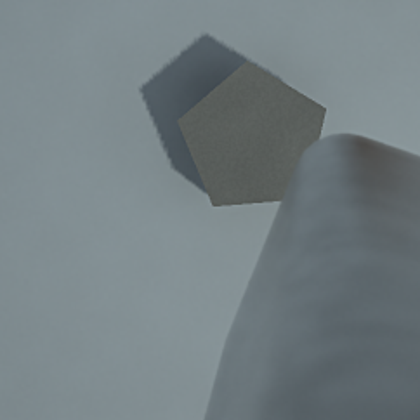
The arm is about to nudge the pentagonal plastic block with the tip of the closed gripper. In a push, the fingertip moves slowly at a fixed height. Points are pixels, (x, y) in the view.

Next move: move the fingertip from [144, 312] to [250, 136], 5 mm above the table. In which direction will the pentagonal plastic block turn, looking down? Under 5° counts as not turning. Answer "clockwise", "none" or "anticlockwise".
none
